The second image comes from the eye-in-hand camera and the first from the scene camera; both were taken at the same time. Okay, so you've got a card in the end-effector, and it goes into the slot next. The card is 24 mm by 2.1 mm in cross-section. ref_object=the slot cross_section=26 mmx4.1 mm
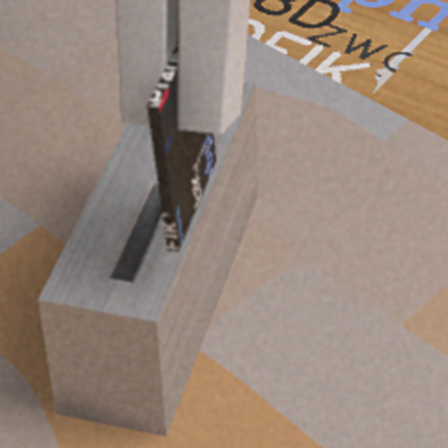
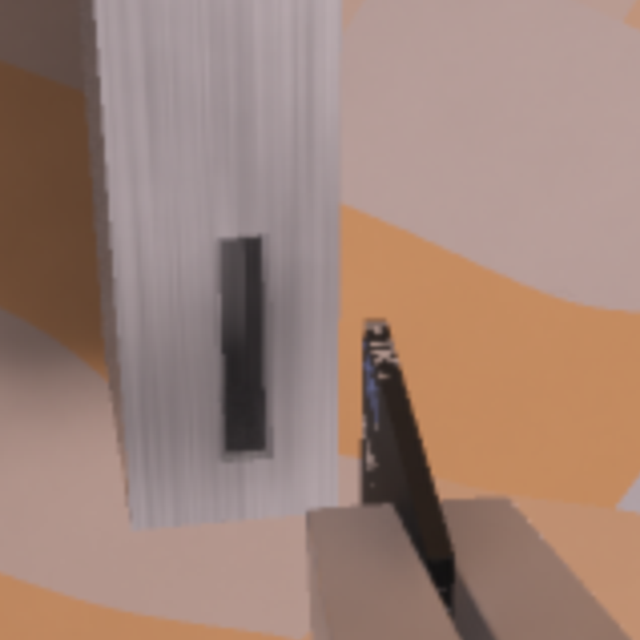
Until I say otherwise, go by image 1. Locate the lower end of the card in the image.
x=192, y=205
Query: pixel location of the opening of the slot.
x=142, y=228
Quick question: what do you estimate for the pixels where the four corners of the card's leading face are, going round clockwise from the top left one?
x=205, y=160, x=216, y=161, x=179, y=253, x=167, y=251
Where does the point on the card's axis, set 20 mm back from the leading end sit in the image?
x=181, y=117
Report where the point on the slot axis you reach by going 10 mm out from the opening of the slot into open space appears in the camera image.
x=139, y=188
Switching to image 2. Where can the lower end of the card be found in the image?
x=372, y=421
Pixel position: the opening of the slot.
x=244, y=352
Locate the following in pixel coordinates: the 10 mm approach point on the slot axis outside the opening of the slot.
x=260, y=413
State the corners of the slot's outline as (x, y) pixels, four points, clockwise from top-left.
x=219, y=243, x=262, y=239, x=266, y=453, x=226, y=457
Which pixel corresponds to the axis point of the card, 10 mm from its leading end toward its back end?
x=390, y=490
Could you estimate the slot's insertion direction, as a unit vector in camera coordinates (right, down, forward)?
[-0.03, -0.54, 0.84]
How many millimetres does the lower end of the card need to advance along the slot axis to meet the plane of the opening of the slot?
10.0 mm
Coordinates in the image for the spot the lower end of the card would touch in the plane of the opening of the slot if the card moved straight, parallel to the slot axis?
x=351, y=359
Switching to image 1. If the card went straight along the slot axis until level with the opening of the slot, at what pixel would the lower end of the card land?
x=195, y=246
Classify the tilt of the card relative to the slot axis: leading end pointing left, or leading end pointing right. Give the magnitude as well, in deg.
3° right
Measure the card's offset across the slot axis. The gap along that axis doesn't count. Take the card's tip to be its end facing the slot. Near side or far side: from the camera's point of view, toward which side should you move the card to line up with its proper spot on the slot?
Far side
